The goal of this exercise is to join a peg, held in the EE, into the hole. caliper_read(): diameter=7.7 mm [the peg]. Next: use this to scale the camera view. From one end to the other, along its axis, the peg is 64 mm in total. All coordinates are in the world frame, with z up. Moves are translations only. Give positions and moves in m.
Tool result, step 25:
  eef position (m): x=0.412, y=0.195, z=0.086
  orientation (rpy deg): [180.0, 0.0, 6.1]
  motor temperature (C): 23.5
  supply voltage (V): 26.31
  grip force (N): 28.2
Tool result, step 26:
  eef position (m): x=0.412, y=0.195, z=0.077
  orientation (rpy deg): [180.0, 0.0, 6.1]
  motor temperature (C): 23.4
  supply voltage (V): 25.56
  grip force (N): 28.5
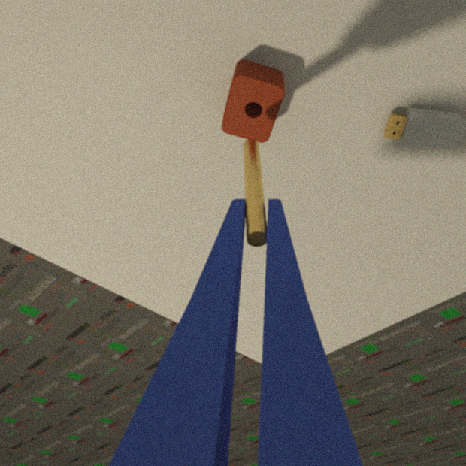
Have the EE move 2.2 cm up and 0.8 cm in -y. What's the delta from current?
x=0.000, y=-0.008, z=0.022

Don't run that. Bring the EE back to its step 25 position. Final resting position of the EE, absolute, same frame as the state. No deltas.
x=0.412, y=0.195, z=0.086

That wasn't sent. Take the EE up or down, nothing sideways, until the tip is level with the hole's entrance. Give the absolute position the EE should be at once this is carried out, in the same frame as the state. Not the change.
x=0.412, y=0.195, z=0.059
